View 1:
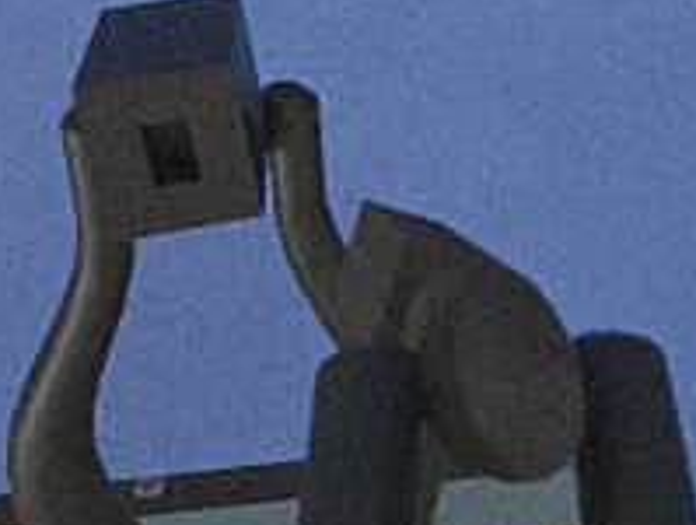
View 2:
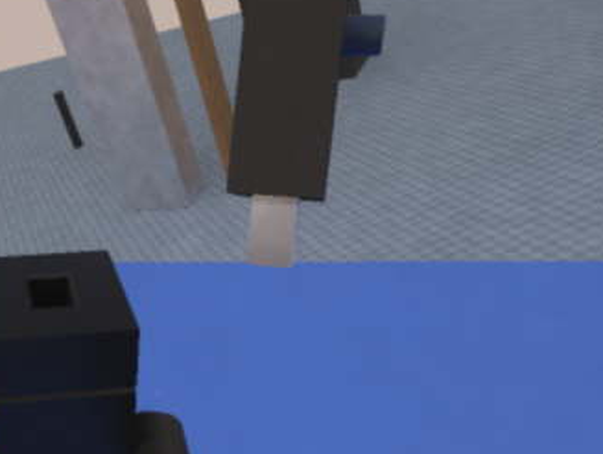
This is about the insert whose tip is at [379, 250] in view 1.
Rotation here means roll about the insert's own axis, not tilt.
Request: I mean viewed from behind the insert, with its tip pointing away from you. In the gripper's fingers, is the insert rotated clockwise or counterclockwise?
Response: clockwise
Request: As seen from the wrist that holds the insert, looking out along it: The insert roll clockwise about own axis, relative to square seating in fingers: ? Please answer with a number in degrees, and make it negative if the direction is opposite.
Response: 20
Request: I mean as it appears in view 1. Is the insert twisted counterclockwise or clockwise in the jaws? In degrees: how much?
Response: clockwise, 20 degrees
